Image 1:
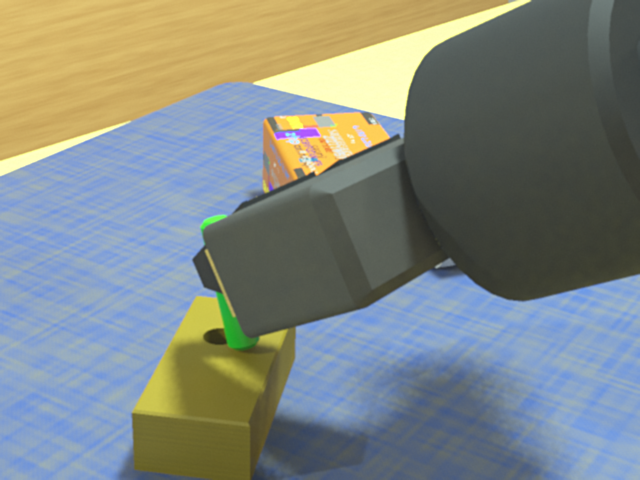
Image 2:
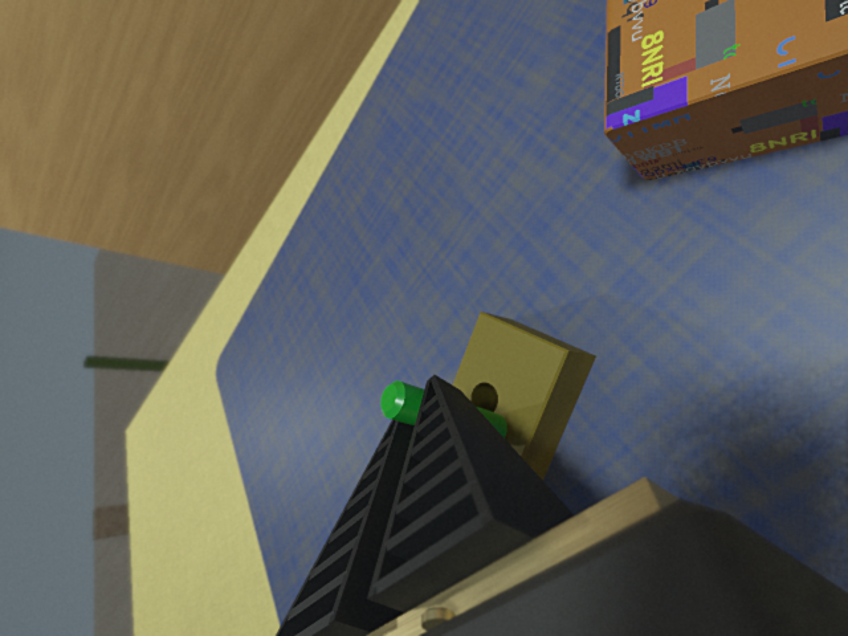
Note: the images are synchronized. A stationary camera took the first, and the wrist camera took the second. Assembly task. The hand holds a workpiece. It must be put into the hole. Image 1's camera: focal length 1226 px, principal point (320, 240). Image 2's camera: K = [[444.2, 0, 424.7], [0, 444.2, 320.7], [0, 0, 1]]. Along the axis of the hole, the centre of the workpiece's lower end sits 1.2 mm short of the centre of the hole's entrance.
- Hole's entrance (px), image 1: (220, 336)
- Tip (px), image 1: (244, 346)
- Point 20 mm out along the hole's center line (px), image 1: (219, 281)
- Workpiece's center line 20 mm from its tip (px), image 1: (231, 286)
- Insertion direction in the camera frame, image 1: [-0.03, 0.90, 0.43]
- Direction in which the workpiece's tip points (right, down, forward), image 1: [0.20, 0.95, 0.26]
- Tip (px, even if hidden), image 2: (497, 430)
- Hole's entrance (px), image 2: (484, 399)
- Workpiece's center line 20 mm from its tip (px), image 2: (450, 416)
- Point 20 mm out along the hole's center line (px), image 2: (444, 398)
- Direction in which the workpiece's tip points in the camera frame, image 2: [0.77, 0.34, 0.54]
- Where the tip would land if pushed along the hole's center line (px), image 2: (499, 430)
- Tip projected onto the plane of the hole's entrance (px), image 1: (244, 349)
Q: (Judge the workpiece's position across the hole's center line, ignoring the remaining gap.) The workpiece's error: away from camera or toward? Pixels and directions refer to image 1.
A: Toward the camera.
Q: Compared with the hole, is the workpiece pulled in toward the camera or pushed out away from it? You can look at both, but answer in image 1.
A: Pulled in
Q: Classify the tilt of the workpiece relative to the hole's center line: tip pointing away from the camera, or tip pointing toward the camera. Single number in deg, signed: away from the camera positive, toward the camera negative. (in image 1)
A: -11
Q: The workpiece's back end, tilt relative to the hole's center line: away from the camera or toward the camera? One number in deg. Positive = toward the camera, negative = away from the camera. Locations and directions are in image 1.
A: -11
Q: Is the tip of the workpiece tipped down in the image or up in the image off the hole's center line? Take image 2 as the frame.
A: Down
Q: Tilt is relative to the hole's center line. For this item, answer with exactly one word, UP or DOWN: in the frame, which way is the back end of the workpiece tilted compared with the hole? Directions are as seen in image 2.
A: UP
